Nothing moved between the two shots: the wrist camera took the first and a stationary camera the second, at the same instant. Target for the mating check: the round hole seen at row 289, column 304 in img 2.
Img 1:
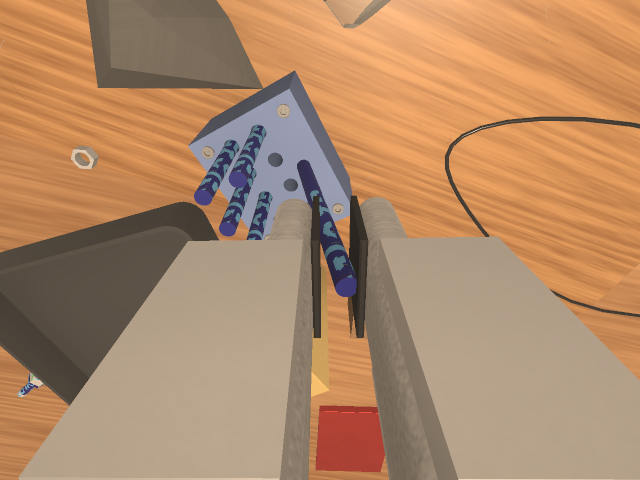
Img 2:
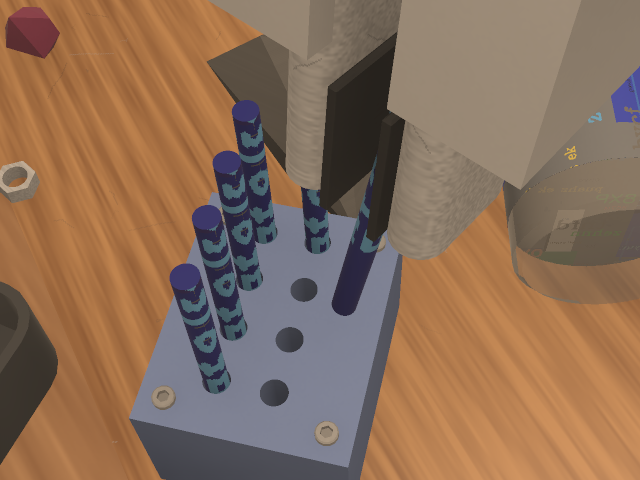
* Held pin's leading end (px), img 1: [303, 166]
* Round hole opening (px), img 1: [275, 159]
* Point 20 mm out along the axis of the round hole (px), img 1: [269, 182]
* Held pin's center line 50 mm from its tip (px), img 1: [328, 234]
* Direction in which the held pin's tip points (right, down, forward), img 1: [-0.15, -0.52, 0.84]
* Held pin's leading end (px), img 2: [344, 304]
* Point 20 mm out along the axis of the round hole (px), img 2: [298, 239]
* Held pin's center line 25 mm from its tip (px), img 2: [363, 247]
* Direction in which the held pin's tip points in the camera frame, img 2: [-0.11, 0.47, 0.88]
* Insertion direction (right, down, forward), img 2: [0.04, 0.53, 0.84]
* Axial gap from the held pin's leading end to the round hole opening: 6.7 mm
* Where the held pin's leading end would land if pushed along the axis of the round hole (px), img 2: [344, 319]
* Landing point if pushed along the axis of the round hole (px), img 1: [304, 159]
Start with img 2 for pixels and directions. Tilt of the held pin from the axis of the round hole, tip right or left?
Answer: Left
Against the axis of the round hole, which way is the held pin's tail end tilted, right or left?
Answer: Right
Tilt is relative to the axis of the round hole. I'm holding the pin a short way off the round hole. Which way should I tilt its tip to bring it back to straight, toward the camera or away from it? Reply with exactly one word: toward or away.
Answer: toward
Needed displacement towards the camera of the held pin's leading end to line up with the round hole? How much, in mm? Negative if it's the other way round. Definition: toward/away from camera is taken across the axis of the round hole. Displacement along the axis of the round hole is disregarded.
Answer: -7.7
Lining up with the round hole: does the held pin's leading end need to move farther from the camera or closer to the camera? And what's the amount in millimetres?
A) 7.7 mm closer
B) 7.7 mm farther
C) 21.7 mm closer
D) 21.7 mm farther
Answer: B
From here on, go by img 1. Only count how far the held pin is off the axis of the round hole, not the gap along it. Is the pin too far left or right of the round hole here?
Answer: right
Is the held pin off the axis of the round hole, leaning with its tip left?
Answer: Yes
